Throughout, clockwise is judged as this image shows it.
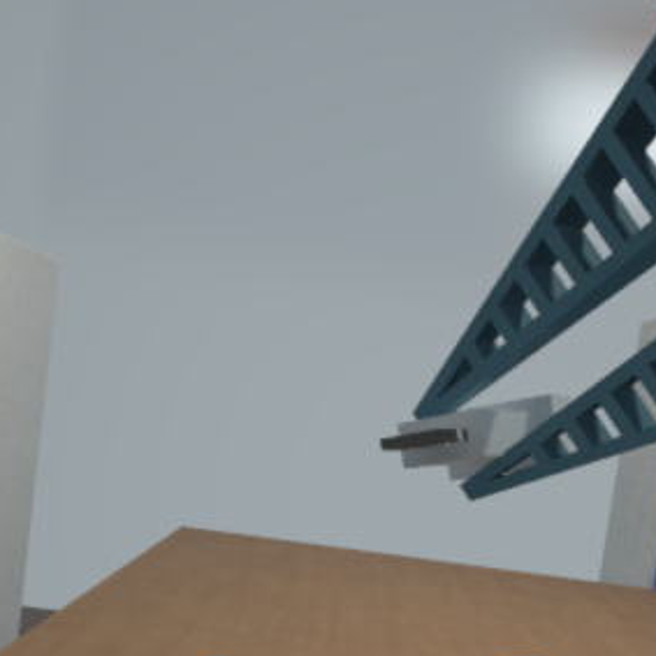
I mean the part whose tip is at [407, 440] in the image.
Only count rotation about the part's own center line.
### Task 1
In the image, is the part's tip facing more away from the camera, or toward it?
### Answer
Toward

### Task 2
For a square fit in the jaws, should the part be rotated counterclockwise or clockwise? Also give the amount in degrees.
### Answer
Counterclockwise, 25.0 deg
